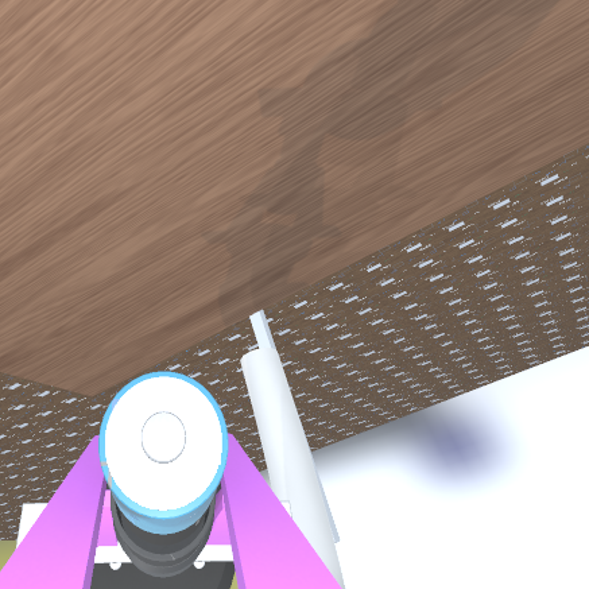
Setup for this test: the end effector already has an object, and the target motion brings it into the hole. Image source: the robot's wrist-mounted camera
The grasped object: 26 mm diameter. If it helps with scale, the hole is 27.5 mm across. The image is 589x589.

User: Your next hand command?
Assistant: Shift the object 1 mm toward the bottom of the picture. Then push it straight in.
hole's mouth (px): [163, 492]
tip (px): [163, 484]
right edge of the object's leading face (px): [210, 484]

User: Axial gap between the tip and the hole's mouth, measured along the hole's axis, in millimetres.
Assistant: Unclear when looking along the axis: probably 0 to 11 mm. A look from the side would help.
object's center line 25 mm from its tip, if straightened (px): [163, 465]
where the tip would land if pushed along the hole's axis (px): [163, 489]
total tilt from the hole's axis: 0°
